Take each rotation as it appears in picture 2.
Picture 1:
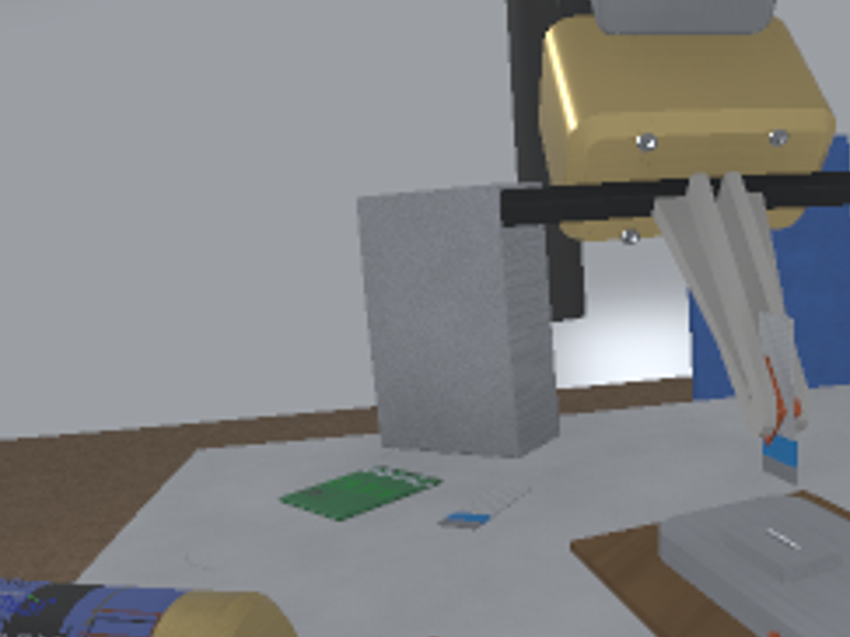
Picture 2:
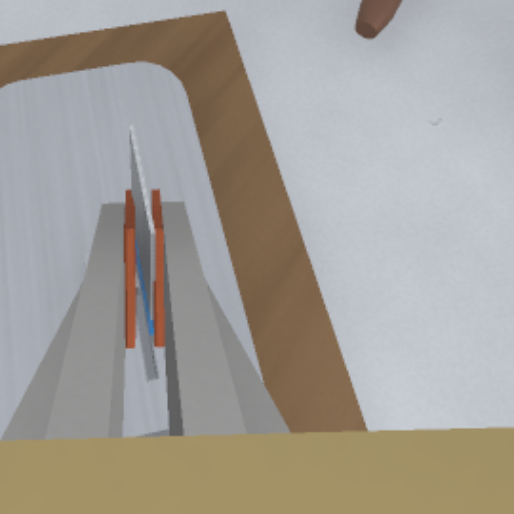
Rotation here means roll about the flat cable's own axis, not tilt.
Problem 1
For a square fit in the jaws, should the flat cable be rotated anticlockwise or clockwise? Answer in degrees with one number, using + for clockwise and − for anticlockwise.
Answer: 10
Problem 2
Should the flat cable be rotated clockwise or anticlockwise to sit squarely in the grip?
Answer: clockwise
